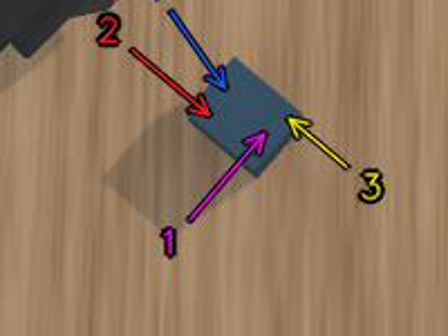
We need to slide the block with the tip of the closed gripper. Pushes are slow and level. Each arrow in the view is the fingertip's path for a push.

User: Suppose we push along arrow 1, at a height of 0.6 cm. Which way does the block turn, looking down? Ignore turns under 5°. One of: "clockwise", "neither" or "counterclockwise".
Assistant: counterclockwise
